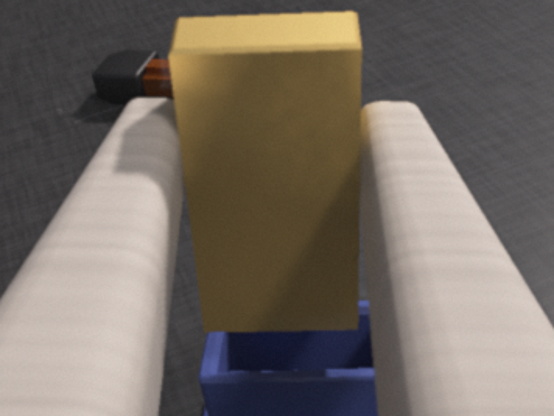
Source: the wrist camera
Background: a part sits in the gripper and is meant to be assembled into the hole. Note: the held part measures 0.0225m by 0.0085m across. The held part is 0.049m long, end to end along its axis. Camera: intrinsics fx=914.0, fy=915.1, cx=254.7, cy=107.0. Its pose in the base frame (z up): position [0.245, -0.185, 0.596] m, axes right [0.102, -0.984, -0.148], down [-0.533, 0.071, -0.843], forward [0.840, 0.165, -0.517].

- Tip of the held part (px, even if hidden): (281, 311)
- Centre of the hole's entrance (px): (299, 338)
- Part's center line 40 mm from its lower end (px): (268, 89)
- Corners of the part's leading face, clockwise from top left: (211, 295), (351, 292), (354, 329), (208, 332)
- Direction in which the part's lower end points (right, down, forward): [0.06, 0.82, 0.57]
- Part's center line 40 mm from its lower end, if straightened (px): (239, 83)
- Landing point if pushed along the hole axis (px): (287, 349)
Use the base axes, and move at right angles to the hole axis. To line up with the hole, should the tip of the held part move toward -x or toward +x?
+x
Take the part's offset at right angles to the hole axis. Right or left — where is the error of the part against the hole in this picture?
Left
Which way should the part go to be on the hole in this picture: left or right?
right
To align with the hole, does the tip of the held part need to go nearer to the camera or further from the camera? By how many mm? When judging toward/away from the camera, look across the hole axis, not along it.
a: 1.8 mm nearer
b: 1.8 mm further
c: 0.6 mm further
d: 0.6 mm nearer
b
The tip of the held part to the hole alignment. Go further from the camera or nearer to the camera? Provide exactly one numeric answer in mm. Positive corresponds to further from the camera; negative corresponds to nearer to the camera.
1.8
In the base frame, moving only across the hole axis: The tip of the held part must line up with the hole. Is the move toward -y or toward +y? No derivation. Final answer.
-y
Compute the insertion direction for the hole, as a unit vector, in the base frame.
[0.00, 0.00, -1.00]
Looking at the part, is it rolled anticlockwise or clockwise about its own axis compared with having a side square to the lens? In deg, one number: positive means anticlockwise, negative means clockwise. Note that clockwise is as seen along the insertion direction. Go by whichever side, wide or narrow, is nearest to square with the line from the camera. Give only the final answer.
-2.7
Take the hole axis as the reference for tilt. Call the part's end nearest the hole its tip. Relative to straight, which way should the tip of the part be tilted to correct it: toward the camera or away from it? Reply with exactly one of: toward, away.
toward
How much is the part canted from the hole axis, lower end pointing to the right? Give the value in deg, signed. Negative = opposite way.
-5.0
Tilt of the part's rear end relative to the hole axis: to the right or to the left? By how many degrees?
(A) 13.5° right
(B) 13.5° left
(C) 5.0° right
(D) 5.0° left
C
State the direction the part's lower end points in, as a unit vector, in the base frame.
[0.04, 0.10, -0.99]
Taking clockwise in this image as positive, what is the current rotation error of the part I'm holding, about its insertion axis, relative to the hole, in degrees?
-4.1°
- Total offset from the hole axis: 2.7 mm
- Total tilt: 6.1°
